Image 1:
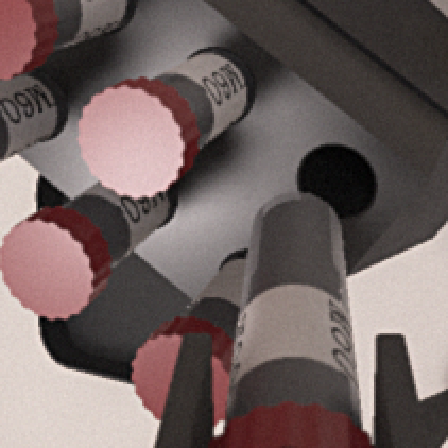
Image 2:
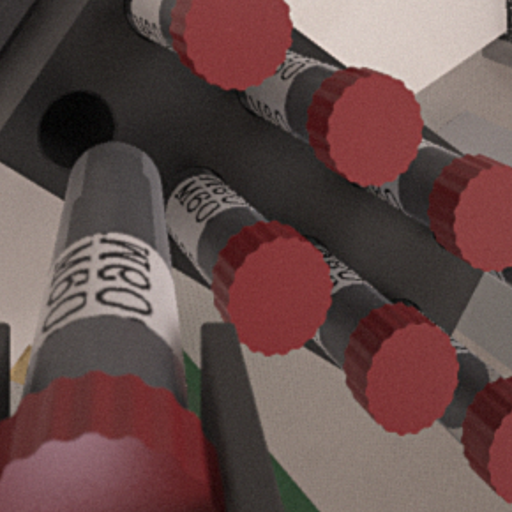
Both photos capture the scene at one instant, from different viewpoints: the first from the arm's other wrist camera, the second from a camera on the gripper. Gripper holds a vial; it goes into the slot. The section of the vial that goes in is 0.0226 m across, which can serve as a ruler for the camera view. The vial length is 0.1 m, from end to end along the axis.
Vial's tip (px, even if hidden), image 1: [296, 232]
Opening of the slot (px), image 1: [336, 183]
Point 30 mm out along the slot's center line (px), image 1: [308, 222]
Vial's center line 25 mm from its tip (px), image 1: [295, 279]
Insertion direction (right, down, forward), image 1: [0.28, -0.25, 0.93]
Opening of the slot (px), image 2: [78, 131]
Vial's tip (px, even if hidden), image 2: [114, 187]
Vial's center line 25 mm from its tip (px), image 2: [112, 234]
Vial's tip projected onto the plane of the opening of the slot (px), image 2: [78, 137]
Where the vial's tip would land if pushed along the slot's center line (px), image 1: [336, 177]

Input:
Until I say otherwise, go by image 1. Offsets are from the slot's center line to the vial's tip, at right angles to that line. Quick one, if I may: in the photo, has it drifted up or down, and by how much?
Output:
Up, 2 mm

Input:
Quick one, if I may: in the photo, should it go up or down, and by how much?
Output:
Down, 2 mm

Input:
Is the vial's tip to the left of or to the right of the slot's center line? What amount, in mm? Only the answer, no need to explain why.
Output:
0 mm
